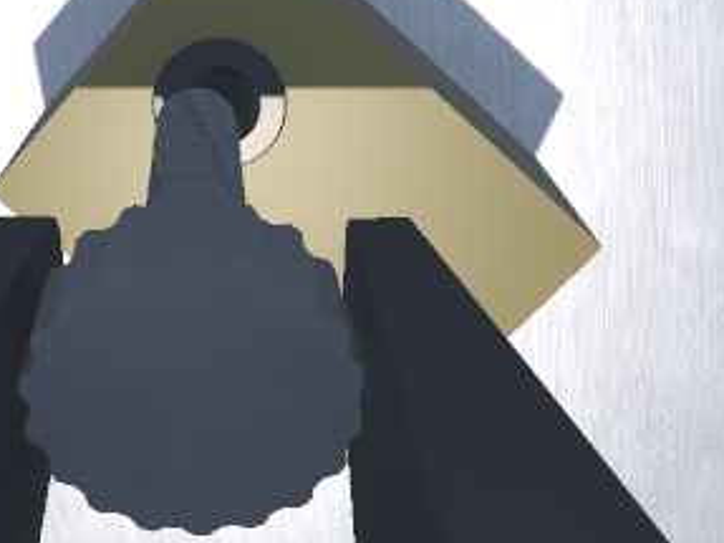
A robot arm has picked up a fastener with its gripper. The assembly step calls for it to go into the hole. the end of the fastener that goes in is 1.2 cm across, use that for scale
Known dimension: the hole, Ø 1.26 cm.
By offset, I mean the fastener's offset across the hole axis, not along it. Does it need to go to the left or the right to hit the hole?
right

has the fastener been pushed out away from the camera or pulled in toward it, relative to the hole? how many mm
pushed out away from the camera, 1 mm

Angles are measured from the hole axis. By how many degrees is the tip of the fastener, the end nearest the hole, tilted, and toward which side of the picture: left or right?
3° to the left
